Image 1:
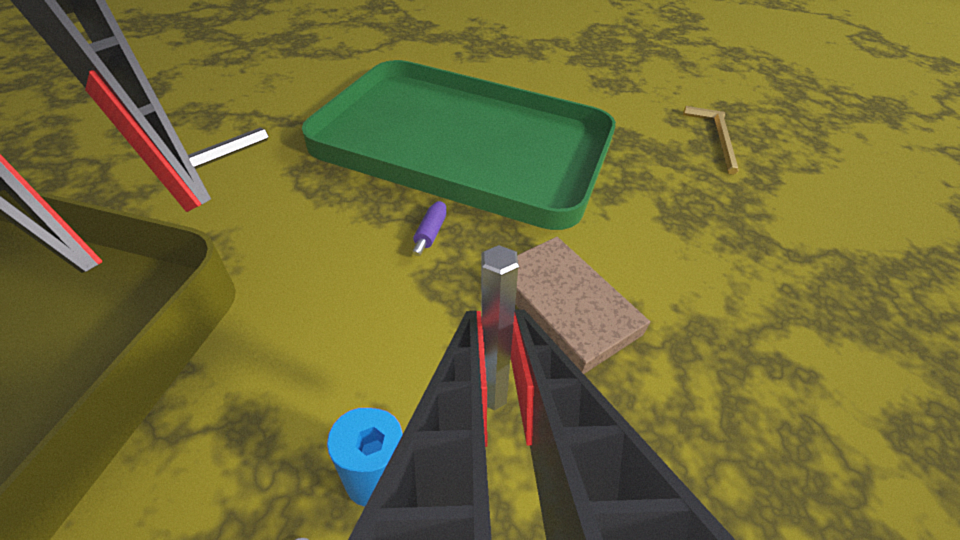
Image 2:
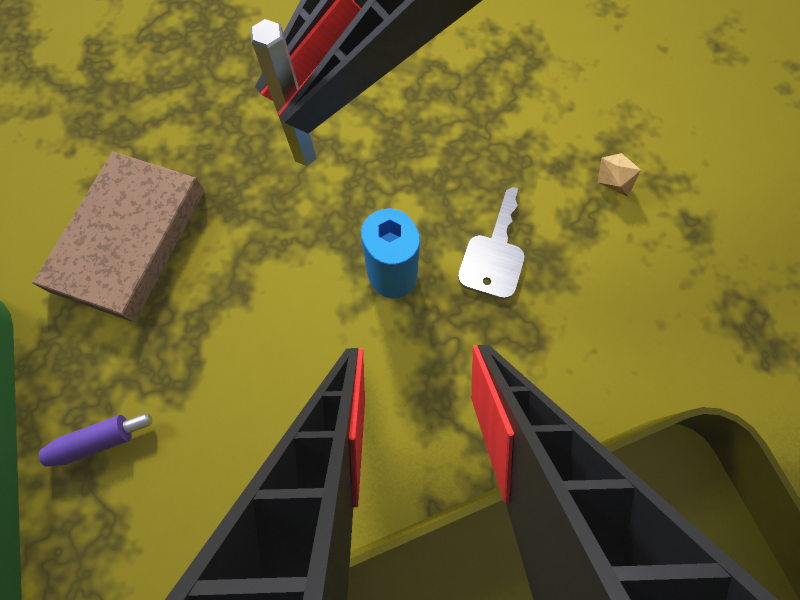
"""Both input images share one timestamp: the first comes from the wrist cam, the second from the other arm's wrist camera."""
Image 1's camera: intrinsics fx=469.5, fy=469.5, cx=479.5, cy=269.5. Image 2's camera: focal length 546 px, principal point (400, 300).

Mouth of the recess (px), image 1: (370, 440)
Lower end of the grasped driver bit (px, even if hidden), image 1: (493, 398)
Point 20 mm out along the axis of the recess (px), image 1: (363, 415)
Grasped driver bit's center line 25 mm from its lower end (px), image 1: (495, 356)
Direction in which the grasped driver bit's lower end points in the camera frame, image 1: [0.00, 0.70, 0.72]
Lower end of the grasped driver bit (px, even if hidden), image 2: (305, 155)
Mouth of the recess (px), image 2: (389, 230)
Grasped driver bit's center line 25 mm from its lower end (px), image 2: (293, 119)
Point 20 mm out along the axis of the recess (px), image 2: (388, 206)
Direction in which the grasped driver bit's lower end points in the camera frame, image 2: [0.00, 0.26, 0.97]
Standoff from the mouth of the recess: 12.1 mm
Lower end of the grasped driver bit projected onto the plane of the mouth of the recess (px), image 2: (310, 172)
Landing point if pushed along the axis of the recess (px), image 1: (490, 413)
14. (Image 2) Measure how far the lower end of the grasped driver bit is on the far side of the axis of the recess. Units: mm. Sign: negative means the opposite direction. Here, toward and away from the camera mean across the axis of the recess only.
32.7
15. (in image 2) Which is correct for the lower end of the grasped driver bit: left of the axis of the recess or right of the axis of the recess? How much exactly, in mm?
Left, 27.4 mm
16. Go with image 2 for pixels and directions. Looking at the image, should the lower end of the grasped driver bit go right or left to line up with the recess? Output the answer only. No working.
Right
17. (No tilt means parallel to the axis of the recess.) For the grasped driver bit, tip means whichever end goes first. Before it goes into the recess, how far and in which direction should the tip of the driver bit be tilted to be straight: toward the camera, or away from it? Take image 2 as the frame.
4.0° toward the camera
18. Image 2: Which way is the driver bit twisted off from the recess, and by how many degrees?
Counterclockwise, 7.7°
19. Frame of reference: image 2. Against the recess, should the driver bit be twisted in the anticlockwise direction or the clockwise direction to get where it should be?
clockwise
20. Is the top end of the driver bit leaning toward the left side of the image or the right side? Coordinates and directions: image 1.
Left side
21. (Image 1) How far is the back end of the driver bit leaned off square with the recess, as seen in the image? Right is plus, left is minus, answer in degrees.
-3.2°
